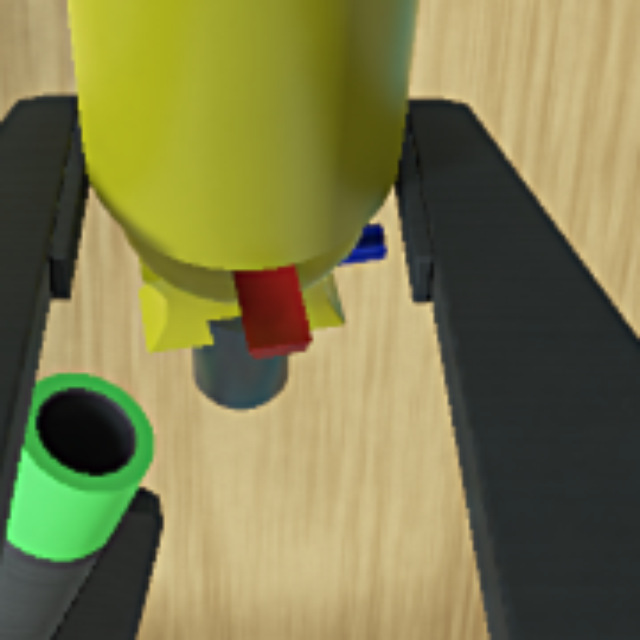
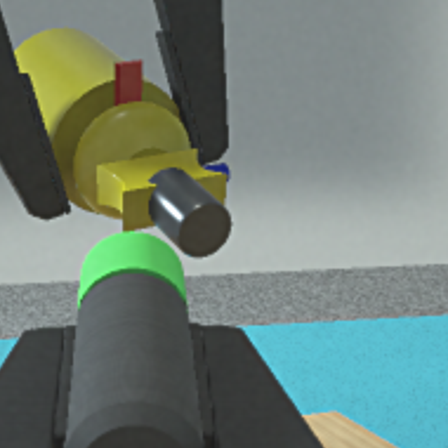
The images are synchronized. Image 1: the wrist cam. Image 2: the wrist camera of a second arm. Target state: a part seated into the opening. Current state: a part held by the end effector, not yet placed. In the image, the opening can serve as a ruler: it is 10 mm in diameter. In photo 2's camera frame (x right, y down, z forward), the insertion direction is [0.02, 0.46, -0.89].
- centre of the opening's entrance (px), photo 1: (86, 430)
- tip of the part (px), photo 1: (240, 369)
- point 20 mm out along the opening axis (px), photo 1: (155, 301)
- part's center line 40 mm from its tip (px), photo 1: (243, 92)
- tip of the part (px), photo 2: (205, 231)
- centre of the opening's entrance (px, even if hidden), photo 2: (132, 279)
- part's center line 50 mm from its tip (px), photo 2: (86, 117)
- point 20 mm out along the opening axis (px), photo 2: (131, 224)
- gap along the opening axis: 13 mm
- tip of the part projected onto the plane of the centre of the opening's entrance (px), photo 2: (212, 268)
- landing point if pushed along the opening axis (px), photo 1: (191, 450)

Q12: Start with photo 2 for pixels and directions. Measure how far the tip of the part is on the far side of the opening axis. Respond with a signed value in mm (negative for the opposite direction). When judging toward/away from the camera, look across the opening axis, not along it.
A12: 0

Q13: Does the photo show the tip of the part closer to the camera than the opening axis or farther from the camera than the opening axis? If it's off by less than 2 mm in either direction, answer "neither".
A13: neither

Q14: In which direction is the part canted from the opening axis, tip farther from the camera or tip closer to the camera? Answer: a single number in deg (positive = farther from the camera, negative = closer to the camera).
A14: 7

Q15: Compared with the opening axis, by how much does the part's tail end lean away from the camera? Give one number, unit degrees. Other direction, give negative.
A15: -7

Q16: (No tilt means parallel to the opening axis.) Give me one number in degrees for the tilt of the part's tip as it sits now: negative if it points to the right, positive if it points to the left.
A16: -22°

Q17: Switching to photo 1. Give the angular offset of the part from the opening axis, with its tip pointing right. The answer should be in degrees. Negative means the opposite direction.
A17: 17

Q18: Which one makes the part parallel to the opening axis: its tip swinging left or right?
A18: left
